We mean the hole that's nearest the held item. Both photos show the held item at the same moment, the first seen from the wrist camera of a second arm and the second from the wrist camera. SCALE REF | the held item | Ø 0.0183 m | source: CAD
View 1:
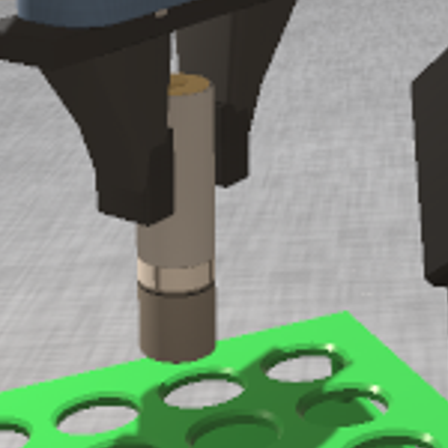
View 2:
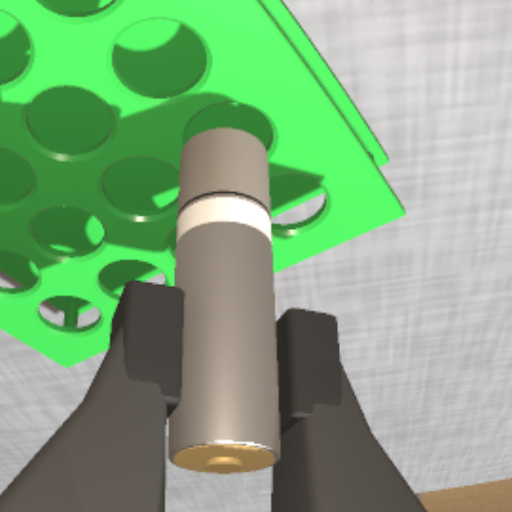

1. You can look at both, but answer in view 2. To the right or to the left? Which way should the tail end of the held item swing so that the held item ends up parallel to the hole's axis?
right
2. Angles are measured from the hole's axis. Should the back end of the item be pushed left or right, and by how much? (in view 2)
Right, 2.3°
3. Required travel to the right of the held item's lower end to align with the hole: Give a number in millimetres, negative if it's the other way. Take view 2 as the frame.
2
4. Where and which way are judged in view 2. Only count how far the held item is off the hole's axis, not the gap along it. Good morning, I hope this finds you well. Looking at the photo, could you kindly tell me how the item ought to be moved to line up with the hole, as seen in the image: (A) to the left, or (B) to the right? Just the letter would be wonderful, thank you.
B
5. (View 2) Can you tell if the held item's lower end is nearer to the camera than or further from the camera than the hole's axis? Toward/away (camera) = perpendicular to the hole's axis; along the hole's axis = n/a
nearer
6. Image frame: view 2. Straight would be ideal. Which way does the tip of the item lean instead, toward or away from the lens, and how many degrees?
Toward the lens, 7.3°
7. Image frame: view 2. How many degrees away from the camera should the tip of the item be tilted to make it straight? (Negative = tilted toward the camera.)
7.3°
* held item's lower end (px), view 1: (177, 346)
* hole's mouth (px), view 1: (202, 386)
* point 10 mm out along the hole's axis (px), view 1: (197, 347)
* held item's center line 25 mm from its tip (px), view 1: (176, 248)
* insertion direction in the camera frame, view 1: [0.12, 0.97, 0.19]
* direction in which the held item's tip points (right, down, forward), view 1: [0.01, 0.96, 0.26]
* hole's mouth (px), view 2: (230, 140)
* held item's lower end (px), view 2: (224, 157)
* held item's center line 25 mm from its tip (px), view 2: (224, 254)
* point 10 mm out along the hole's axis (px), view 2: (232, 168)
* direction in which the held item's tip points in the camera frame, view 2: [0.00, -0.89, 0.45]
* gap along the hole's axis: 11 mm
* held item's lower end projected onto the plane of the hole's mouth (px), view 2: (222, 126)
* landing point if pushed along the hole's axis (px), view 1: (183, 389)
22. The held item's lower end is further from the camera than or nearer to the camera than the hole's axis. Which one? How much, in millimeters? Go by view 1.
0 mm
